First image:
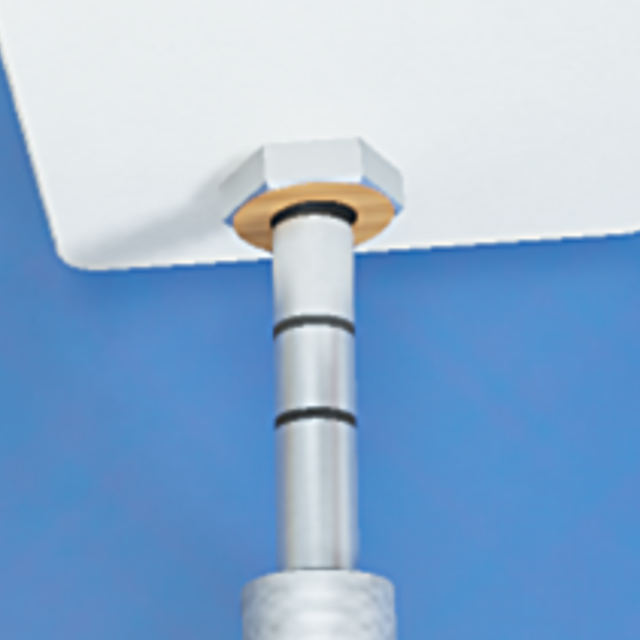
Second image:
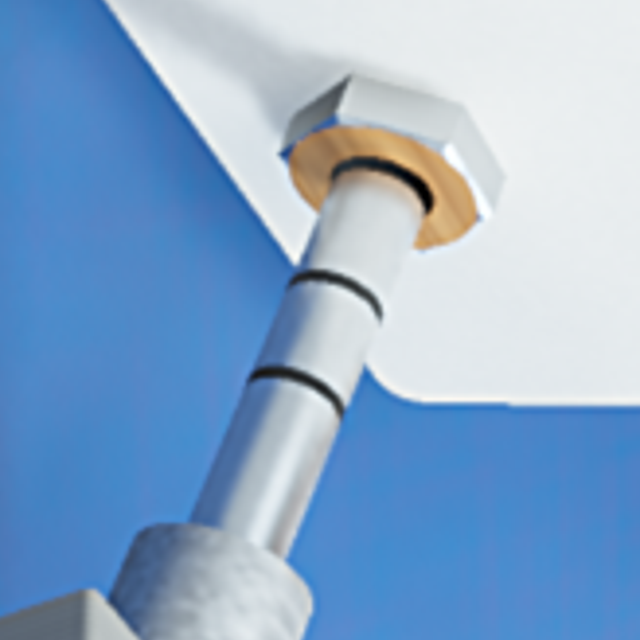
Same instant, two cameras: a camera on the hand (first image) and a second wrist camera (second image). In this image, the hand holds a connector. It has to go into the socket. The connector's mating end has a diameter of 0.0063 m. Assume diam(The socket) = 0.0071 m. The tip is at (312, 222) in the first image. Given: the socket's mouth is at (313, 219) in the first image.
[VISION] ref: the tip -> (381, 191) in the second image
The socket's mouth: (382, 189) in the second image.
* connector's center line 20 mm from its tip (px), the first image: (316, 464)
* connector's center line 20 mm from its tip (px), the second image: (277, 442)
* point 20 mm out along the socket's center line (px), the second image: (286, 450)
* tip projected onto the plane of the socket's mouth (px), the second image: (382, 188)
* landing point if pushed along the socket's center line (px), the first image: (311, 219)
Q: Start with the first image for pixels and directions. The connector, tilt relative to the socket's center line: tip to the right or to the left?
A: right
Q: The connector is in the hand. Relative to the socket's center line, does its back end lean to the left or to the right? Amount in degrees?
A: 3 degrees left
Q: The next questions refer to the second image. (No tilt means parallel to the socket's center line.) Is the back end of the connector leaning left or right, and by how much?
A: Left, 2°
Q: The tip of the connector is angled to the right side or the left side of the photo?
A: It is angled to the right side.
